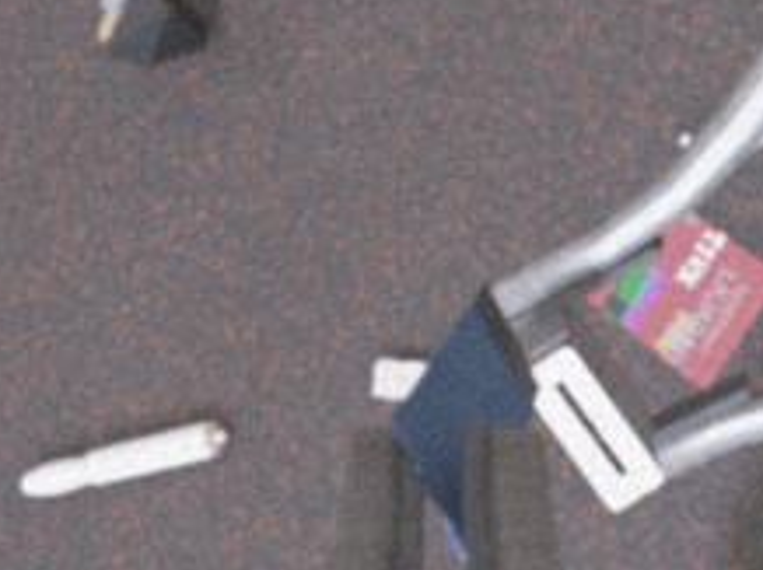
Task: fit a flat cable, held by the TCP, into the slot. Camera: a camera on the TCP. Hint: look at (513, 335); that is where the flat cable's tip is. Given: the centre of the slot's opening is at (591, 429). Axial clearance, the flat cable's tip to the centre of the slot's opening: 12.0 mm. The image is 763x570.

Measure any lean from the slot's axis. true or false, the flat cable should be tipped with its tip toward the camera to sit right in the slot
true
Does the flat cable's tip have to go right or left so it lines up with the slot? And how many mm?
8.9 mm right
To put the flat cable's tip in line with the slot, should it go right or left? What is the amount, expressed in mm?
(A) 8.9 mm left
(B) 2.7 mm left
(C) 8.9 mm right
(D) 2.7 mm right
C
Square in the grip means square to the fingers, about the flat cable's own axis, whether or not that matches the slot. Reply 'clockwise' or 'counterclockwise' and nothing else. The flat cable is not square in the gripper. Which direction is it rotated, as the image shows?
counterclockwise
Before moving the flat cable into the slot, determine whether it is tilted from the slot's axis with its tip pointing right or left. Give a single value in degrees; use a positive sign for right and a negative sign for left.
7
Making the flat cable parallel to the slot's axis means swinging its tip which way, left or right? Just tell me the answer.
Left
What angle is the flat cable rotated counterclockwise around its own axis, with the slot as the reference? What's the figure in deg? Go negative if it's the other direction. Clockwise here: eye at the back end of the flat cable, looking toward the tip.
-7
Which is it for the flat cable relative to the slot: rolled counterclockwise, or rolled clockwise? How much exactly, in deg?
7° clockwise
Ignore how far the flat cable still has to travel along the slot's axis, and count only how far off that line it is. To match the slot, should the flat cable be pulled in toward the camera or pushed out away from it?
Pushed out
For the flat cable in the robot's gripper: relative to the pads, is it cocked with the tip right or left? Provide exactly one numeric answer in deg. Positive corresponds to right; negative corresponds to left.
10
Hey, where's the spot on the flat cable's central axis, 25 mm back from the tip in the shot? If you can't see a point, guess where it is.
(479, 397)
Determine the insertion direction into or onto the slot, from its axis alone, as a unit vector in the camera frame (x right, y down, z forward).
[0.05, -0.13, 0.99]
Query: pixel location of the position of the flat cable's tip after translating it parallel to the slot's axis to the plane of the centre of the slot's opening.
(514, 303)
